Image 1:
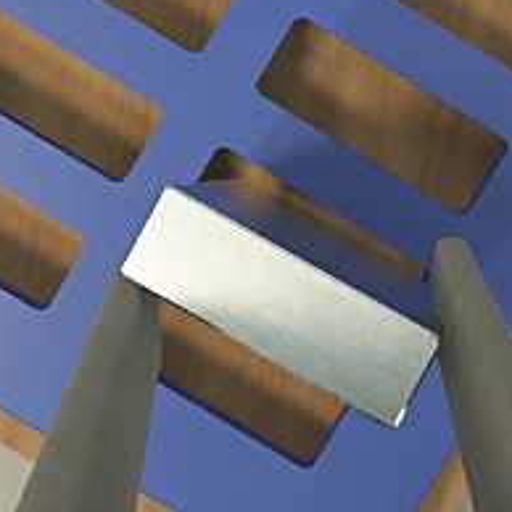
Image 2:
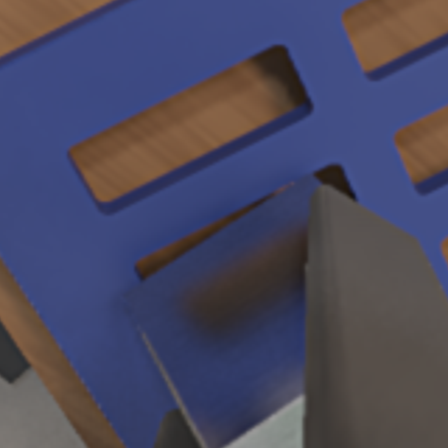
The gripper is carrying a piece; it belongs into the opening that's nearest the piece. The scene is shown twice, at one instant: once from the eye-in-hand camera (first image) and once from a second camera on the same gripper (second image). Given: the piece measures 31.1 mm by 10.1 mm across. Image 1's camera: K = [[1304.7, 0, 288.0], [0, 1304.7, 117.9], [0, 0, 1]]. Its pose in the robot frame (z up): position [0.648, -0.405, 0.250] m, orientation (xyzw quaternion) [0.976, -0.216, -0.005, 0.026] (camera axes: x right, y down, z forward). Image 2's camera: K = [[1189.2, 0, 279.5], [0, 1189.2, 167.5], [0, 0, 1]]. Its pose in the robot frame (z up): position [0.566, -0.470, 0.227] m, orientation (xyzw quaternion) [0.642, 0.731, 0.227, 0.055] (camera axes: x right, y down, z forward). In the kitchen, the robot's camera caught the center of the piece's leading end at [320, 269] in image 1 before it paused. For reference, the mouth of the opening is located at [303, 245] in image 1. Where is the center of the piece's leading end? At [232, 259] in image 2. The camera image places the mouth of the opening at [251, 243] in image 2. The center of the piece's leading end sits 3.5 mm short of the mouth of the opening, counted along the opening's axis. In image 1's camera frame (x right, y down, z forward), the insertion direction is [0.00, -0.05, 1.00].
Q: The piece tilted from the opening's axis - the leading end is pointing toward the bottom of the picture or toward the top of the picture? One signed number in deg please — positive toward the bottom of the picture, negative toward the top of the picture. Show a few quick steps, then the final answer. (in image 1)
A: Leading end at [320, 269]
30 mm back along its center line: [291, 294]
If it were straight, that would be at [328, 317]
The difference has a component of 22.9 px toward the top of the picture
At about 9.42 px/mm, that's 22.9 / 9.42 = 2.4 mm
Its tail end leans asin(2.4 / 30) = 5° that way, so its leading end points toward the bottom of the picture
Final answer: 5
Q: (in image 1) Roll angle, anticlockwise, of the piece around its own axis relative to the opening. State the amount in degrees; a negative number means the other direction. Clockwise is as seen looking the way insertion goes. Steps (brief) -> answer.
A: Across its leading end, its midline runs from [216, 210] to [428, 329]
Matched to the opening, that would run from [219, 205] to [425, 334]
So it's rolled about 3° anticlockwise
Final answer: 3
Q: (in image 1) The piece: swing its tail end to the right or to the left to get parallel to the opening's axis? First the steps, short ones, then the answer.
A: Leading end at [320, 269]
30 mm back along its center line: [291, 294]
If it were straight, that would be at [328, 317]
The difference has a component of 36.2 px to the left
At about 9.5 px/mm, that's 36.2 / 9.5 = 3.8 mm
Its tail end leans asin(3.8 / 30) = 7° that way, so its leading end points to the right
Final answer: right
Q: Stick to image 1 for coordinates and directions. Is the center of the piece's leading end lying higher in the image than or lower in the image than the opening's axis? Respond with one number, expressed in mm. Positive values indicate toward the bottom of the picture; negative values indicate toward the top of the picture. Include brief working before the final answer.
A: Leading end at [320, 269], opening at [303, 245]
Gap along the axis ≈ 3.5 mm
Pushed straight in, it lands at [320, 264]
Its miss has a component of 19.7 px toward the bottom of the picture
Scale that way ≈ 7.6 px/mm
Offset = 19.7 / 7.6 = 2.6 mm
Final answer: 2.6
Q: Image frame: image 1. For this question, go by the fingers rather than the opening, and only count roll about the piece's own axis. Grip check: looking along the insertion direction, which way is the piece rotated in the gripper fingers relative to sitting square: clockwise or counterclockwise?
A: Clockwise
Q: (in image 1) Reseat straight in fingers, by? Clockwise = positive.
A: -31°
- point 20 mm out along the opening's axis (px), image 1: [306, 271]
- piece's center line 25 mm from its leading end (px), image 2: [296, 342]
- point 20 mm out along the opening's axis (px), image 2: [281, 316]
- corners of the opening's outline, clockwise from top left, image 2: [130, 264], [338, 159], [368, 224], [166, 325]
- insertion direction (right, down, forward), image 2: [-0.21, -0.40, 0.89]
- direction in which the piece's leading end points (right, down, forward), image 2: [-0.34, -0.33, 0.88]
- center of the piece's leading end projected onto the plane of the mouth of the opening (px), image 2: [228, 247]
